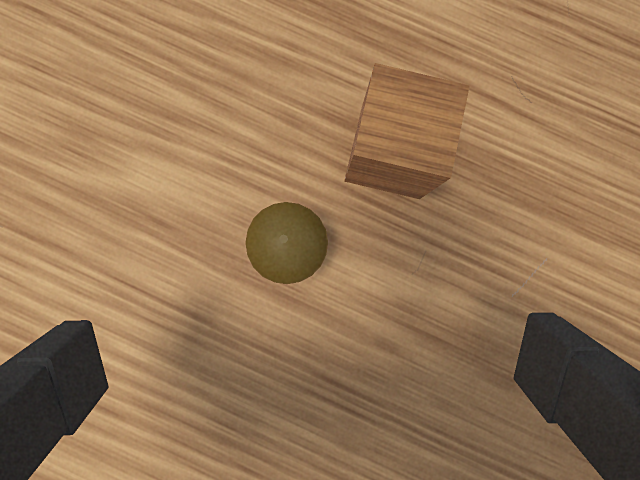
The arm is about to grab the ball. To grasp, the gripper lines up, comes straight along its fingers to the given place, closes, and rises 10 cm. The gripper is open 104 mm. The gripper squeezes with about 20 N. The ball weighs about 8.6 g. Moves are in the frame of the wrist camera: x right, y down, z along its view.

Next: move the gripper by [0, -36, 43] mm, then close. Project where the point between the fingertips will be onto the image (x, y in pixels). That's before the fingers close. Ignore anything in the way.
[314, 218]

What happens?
It's held firmly, and lifts cleanly.
